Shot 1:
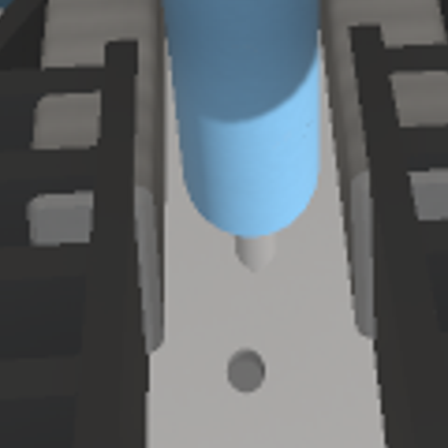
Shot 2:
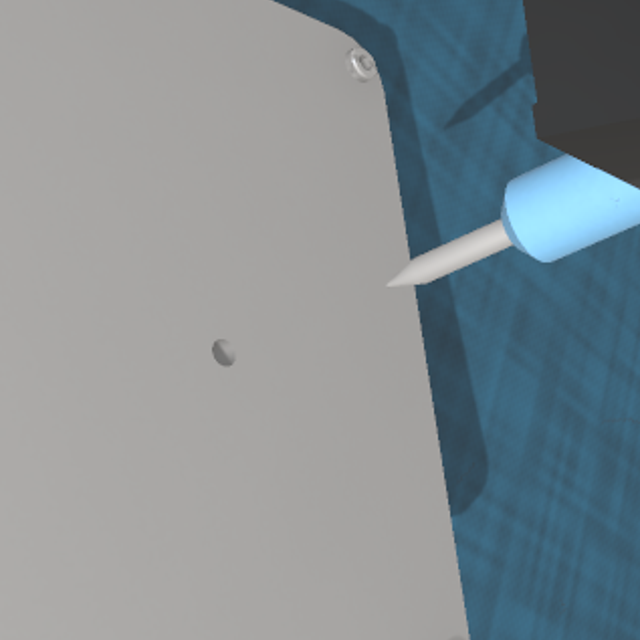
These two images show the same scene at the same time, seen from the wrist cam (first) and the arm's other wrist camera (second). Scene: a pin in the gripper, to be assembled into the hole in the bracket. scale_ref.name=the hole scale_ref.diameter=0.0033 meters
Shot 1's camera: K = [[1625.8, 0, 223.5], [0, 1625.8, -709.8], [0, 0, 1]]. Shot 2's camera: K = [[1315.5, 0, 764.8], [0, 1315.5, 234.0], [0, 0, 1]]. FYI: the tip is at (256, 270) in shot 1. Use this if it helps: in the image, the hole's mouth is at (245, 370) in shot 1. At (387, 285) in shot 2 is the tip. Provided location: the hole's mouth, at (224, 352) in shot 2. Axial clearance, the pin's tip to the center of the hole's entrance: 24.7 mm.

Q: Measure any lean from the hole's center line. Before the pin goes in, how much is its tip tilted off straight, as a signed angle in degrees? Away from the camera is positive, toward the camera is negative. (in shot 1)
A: -2°
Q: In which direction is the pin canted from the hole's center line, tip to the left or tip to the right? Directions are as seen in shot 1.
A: right
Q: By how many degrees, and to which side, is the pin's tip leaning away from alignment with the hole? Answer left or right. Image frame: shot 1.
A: 3 degrees, right
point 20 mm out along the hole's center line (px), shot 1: (252, 291)
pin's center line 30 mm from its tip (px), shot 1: (246, 90)
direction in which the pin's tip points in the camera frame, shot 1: [0.03, 0.77, 0.63]
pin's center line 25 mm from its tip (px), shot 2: (580, 199)
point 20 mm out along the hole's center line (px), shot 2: (355, 297)
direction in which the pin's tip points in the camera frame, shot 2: [-0.88, 0.37, 0.31]
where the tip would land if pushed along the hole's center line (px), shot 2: (223, 353)
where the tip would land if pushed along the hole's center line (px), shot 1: (247, 370)
